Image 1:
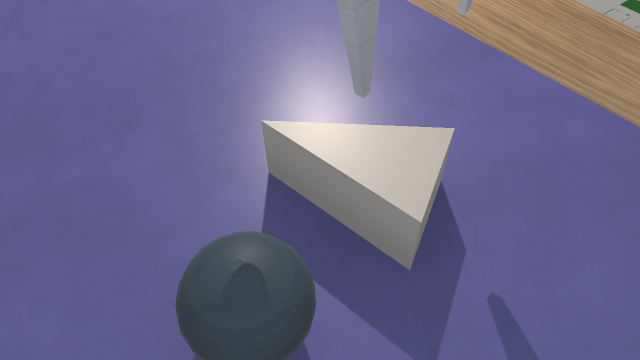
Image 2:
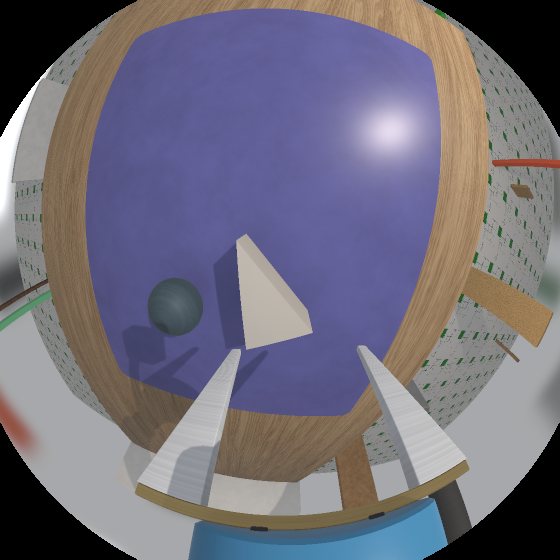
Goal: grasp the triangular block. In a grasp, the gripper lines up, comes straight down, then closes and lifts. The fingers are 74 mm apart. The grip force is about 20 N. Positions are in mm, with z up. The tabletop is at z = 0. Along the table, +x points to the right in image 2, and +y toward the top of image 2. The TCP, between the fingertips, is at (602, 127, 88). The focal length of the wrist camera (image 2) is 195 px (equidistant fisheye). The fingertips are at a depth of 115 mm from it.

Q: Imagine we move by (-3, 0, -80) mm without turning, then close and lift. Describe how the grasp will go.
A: A finger hits the triangular block on the way in.
